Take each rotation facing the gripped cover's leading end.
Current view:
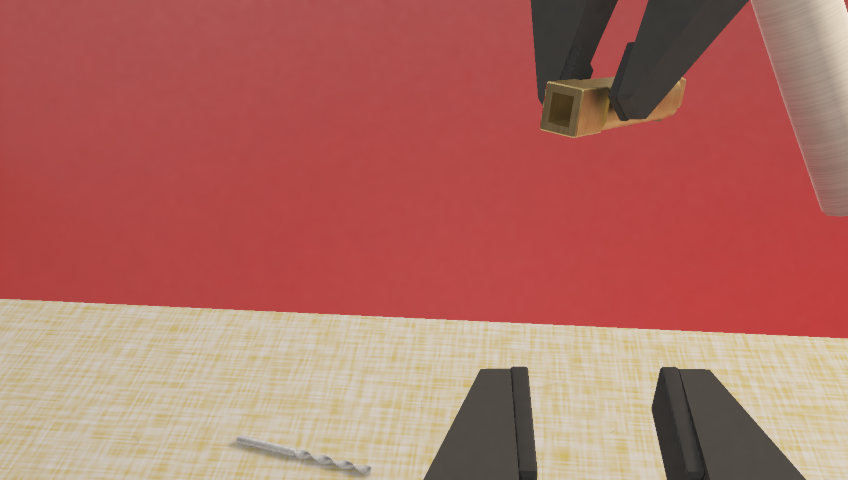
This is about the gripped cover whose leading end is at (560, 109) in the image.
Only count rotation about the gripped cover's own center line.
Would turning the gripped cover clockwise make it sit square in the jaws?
No
